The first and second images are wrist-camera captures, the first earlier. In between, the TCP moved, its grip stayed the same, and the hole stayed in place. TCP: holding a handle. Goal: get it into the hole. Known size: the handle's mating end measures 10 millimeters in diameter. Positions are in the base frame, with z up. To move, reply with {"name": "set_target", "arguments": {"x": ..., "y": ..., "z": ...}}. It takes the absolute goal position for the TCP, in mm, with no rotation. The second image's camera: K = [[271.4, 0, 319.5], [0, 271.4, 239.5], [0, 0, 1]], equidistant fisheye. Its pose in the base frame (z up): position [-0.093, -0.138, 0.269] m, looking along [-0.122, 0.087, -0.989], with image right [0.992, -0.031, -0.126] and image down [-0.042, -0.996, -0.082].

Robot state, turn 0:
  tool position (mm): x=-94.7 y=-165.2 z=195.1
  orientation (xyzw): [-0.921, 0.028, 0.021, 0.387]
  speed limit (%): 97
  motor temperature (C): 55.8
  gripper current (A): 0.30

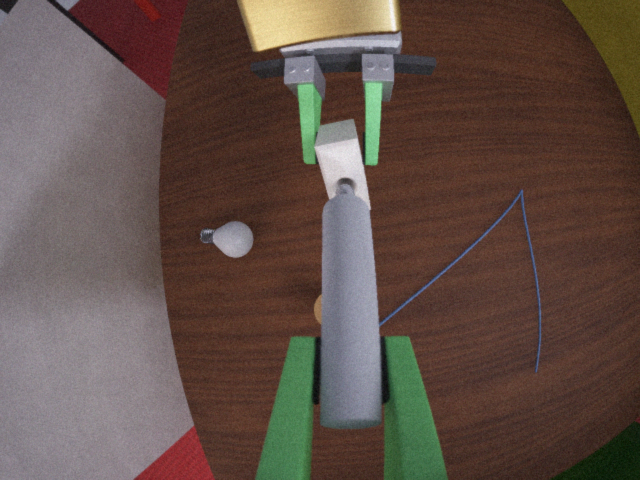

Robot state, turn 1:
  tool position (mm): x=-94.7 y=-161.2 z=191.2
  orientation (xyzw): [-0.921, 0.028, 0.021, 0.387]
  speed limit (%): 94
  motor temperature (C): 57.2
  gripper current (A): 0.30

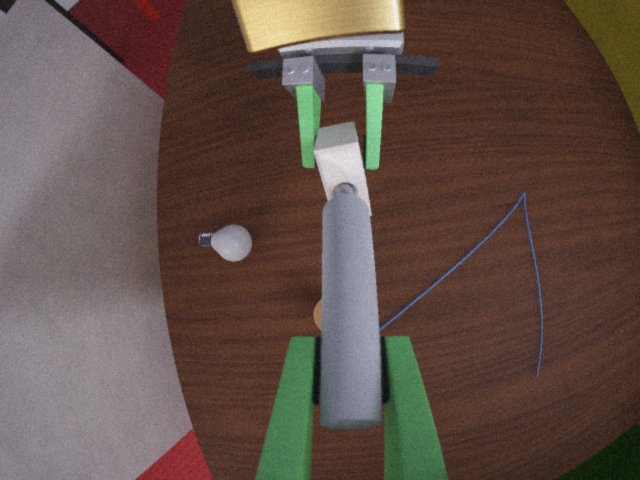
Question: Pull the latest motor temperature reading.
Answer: 57.2 C

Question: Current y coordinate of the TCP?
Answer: -161.2 mm

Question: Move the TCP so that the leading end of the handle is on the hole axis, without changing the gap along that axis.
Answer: {"name": "set_target", "arguments": {"x": -94.7, "y": -162.9, "z": 189.5}}
